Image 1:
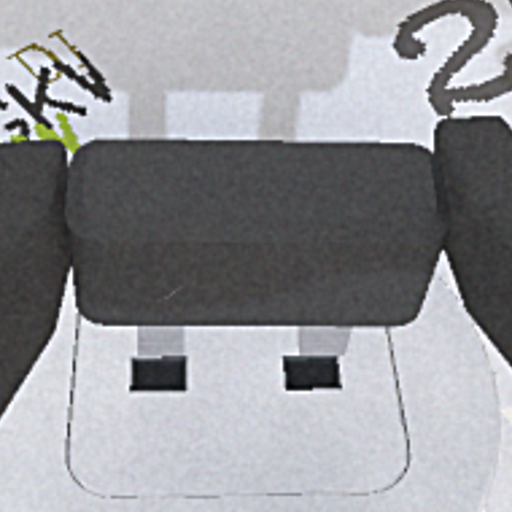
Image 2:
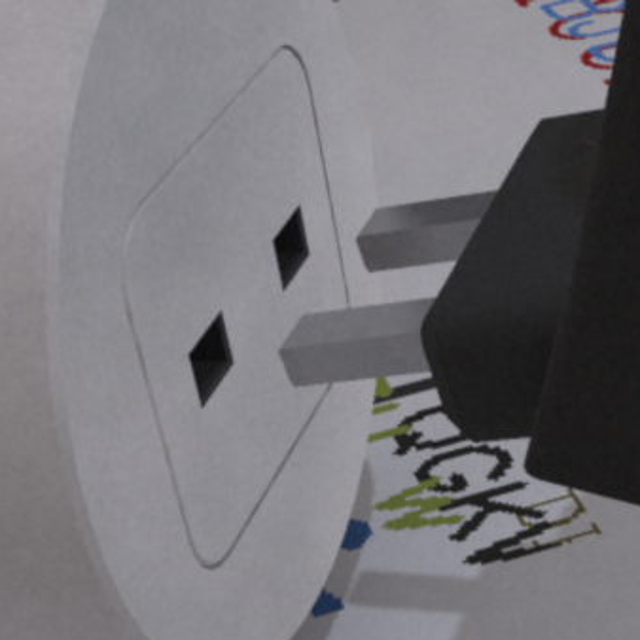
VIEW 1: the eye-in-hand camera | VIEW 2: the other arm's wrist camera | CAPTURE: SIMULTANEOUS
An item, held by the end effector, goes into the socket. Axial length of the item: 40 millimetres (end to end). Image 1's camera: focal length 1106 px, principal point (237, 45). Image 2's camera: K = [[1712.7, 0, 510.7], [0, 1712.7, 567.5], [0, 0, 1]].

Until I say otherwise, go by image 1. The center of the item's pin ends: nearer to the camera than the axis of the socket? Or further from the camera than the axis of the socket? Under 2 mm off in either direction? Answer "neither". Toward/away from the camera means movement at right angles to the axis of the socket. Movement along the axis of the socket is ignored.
neither
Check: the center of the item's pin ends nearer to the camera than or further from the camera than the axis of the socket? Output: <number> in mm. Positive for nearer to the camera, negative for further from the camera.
1
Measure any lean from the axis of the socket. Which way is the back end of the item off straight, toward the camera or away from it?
Toward the camera, by 9.6°.
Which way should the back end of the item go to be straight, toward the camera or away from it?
Away from the camera, by 9.6°.
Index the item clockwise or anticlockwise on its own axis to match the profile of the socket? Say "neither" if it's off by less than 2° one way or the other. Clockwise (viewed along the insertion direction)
neither
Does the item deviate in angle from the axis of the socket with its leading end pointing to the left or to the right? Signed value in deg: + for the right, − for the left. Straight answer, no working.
-1.0
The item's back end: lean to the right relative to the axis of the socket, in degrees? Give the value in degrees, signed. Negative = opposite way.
1.0
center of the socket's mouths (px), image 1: (235, 373)
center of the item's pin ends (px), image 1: (241, 344)
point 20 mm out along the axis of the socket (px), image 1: (242, 283)
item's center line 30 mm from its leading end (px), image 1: (254, 226)
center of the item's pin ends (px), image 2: (332, 293)
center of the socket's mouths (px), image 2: (253, 300)
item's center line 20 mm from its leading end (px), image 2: (528, 267)
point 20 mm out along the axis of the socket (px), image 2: (449, 307)
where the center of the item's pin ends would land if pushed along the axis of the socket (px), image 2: (249, 290)
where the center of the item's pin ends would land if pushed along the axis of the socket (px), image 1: (238, 380)
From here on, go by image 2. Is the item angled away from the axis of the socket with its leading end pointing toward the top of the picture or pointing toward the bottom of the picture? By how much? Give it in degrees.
down, 8.4°
